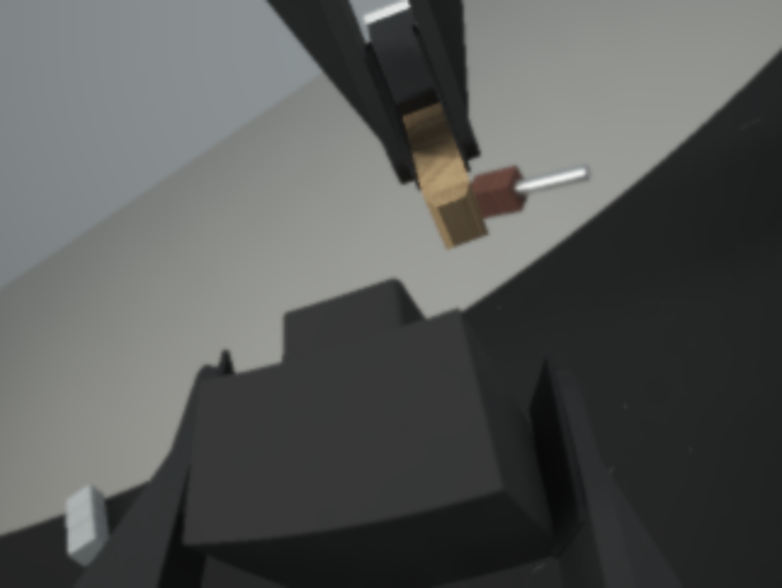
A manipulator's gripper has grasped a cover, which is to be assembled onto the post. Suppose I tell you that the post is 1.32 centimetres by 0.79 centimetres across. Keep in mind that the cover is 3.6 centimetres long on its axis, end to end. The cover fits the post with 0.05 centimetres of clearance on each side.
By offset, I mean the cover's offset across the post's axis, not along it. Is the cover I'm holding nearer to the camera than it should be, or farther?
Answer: It's farther than it should be.
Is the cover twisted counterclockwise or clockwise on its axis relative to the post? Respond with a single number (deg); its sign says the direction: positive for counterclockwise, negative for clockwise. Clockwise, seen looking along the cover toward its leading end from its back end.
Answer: 3
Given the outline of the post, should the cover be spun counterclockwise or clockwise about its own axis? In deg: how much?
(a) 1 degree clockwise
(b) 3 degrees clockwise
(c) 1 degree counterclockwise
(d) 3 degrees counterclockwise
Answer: b
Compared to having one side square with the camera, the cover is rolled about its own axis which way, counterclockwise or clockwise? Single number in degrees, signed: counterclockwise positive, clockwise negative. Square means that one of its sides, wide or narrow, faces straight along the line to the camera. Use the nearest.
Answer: 20
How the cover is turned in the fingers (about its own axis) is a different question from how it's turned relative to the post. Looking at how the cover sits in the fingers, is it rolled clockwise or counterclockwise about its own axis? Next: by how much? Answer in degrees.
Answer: 23 degrees counterclockwise
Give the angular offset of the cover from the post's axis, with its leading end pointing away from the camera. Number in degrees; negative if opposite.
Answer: -2
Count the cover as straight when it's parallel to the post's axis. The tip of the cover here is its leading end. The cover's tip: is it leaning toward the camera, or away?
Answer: toward
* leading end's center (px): (371, 337)
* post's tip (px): (459, 222)
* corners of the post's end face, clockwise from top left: (436, 207), (465, 196), (481, 237), (454, 247)
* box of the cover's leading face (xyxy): [279, 274, 452, 386]
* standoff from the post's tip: 16.7 mm
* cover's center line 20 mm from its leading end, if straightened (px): (385, 451)
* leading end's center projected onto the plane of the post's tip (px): (362, 262)
